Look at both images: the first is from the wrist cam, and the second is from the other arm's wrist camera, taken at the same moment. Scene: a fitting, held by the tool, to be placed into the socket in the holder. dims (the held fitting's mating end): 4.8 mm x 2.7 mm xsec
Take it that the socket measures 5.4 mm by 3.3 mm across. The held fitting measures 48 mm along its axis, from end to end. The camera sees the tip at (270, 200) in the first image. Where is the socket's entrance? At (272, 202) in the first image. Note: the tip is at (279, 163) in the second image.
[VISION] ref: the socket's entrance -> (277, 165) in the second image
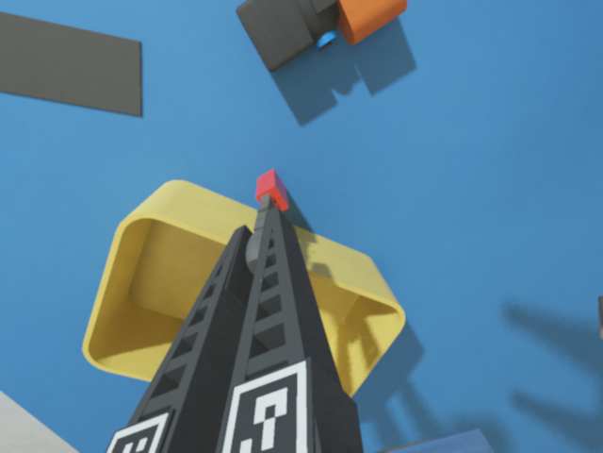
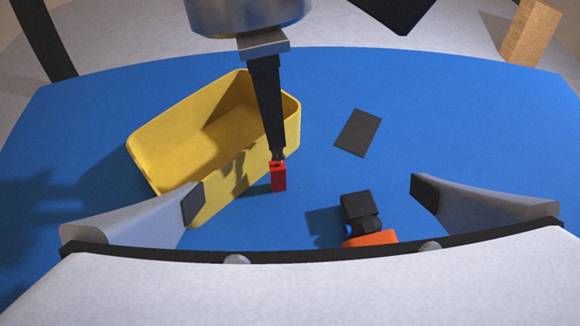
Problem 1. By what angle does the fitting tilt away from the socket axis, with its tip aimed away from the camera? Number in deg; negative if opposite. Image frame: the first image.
-9

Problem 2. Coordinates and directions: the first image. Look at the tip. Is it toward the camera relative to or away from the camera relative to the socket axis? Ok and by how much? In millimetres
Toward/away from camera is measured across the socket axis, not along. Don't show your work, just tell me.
Toward, 1.9 mm

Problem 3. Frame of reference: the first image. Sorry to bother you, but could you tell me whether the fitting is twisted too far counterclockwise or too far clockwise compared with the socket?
Clockwise

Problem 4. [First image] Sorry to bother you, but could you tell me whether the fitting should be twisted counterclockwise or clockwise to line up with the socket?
Counterclockwise

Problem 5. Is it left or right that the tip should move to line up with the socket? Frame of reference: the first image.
Right

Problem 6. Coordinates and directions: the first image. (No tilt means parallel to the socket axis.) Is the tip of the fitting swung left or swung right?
It's swung right.

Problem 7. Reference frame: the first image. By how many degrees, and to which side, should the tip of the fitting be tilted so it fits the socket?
5° to the left

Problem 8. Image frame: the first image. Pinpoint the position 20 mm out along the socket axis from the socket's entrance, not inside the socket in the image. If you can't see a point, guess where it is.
(273, 218)

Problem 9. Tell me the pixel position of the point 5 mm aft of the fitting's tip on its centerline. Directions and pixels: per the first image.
(269, 205)

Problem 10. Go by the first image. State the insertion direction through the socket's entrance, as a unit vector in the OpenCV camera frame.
[-0.10, -0.40, 0.91]

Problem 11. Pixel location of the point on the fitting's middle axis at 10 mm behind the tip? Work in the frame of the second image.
(277, 154)

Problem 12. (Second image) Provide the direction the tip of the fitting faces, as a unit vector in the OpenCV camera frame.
[0.11, 0.69, 0.72]

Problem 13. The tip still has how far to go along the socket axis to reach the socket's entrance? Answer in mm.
2.8 mm

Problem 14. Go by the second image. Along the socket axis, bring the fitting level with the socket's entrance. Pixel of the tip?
(279, 165)

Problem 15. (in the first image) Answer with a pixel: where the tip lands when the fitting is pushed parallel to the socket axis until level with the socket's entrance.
(270, 198)
